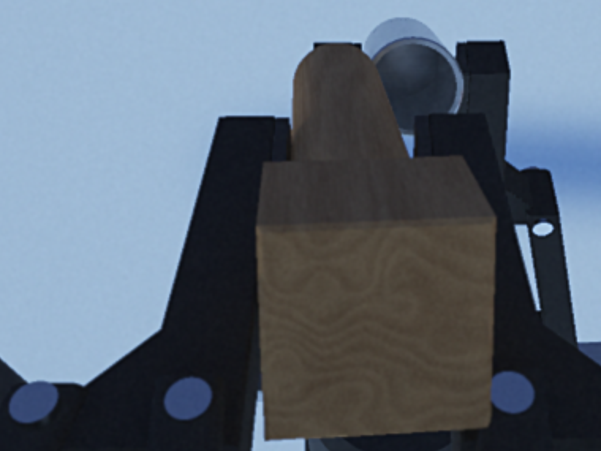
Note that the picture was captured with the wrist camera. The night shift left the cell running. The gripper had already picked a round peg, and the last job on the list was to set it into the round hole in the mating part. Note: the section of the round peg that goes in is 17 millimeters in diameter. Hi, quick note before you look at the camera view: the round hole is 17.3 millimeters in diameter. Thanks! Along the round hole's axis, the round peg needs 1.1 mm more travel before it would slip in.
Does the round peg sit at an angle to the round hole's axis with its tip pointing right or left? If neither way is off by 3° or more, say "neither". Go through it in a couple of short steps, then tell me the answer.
Tip at (336,85)
50 mm back along its center line: (351,173)
If it were straight, that would be at (326,141)
The difference has a component of 24.9 px right
At about 7.18 px/mm, that's 24.9 / 7.18 = 3.5 mm
Its back end leans asin(3.5 / 50) = 4° that way, so its tip points left
=> Left
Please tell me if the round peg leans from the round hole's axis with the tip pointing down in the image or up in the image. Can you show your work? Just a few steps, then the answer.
Tip at (336,85)
50 mm back along its center line: (351,173)
If it were straight, that would be at (326,141)
The difference has a component of 33.0 px down in the image
At about 7.03 px/mm, that's 33.0 / 7.03 = 4.7 mm
Its back end leans asin(4.7 / 50) = 5° that way, so its tip points up in the image
=> Up
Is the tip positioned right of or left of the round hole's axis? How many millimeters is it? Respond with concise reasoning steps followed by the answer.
Tip at (336,85), round hole at (413,87)
Gap along the axis ≈ 1.1 mm
Pushed straight in, it lands at (336,84)
Its miss has a component of 76.6 px left
Scale that way ≈ 5.1 px/mm
Offset = 76.6 / 5.1 = 15.0 mm
=> 15.0 mm left
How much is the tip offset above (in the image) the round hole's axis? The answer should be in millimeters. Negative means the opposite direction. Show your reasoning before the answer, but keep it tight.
Tip at (336,85), round hole at (413,87)
Gap along the axis ≈ 1.1 mm
Pushed straight in, it lands at (336,84)
Its miss has a component of 3.2 px up in the image
Scale that way ≈ 5.04 px/mm
Offset = 3.2 / 5.04 = 0.6 mm
=> 0.6
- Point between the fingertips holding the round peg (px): (352,141)
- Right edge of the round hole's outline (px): (456,87)
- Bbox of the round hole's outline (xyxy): [369, 44, 456, 130]
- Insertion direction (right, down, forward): [-0.02, -0.12, 0.99]
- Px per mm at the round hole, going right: 5.1
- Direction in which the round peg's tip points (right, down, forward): [-0.09, -0.21, 0.97]
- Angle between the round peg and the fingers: 25°
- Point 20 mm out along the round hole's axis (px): (419,105)
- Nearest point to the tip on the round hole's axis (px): (413,88)
